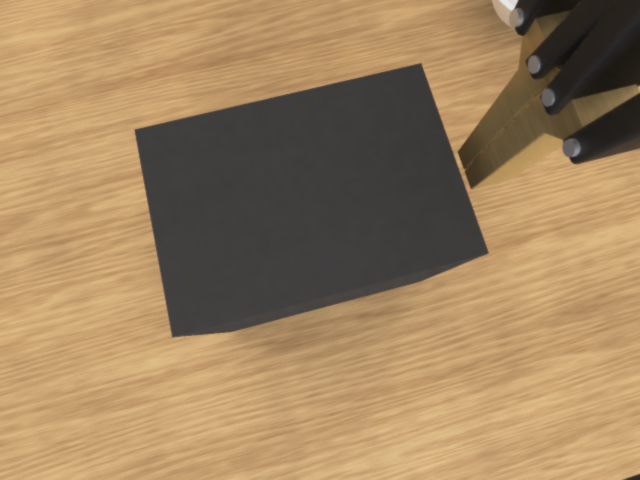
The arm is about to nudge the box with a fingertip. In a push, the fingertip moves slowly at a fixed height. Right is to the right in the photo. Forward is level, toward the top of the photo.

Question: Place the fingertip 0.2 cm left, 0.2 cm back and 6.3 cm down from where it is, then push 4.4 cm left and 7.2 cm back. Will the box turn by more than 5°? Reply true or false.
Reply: true
